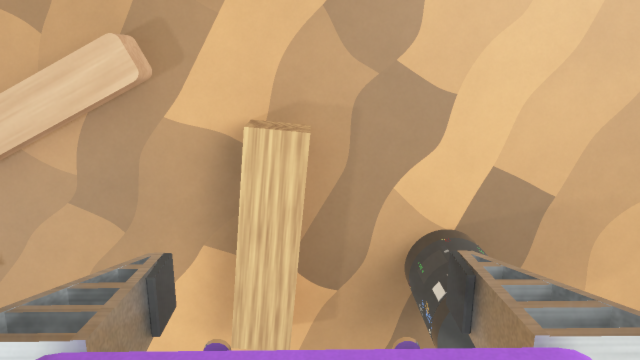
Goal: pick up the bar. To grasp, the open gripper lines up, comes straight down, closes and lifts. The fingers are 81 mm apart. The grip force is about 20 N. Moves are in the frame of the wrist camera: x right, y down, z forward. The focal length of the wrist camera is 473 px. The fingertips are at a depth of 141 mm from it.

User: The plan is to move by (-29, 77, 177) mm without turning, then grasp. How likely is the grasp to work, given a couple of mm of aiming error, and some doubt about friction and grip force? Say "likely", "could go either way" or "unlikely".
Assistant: could go either way

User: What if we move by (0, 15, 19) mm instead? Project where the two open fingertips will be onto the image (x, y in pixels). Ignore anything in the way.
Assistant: (192, 312) and (432, 310)

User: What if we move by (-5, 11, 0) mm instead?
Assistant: (157, 315) and (430, 312)

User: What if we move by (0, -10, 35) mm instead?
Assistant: (204, 231) and (421, 230)

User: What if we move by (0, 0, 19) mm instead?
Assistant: (192, 267) and (432, 266)

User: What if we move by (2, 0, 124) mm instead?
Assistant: (246, 232) and (391, 231)

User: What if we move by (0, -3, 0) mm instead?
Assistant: (174, 269) and (447, 267)

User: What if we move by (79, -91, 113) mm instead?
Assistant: (387, 65) and (537, 65)

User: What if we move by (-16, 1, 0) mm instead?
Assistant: (119, 281) and (392, 279)
